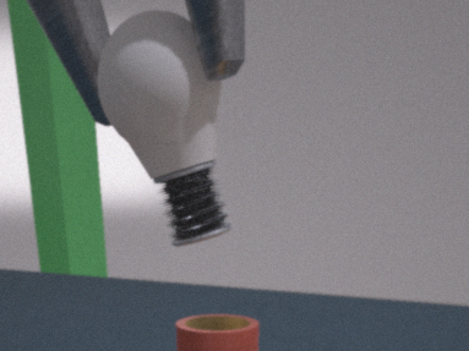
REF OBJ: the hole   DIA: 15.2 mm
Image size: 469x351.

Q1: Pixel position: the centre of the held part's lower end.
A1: (202, 237)
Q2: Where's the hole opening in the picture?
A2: (217, 322)
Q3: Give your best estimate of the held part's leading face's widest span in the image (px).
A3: 62 px
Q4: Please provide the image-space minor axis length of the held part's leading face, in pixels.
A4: 7 px
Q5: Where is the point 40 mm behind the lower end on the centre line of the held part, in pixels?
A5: (142, 22)
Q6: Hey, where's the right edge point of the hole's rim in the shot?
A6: (250, 322)
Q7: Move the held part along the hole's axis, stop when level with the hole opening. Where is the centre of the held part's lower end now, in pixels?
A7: (203, 324)
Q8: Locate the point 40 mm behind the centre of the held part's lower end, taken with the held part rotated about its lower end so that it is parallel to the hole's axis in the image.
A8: (199, 16)
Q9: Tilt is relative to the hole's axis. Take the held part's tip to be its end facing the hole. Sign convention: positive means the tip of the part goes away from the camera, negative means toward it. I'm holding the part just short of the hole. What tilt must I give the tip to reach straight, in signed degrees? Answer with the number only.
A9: -3
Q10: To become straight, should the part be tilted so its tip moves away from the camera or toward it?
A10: It should be tilted so its tip moves toward the camera.
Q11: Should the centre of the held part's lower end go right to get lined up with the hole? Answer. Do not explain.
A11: Yes
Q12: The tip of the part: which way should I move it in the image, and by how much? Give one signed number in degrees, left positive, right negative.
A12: 15°
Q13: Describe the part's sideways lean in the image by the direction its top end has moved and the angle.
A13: Left, 15°
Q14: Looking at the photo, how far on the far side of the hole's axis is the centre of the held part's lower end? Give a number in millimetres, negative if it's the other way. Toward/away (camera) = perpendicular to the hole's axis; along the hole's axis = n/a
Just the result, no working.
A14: -2
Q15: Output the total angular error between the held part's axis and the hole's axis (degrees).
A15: 16°
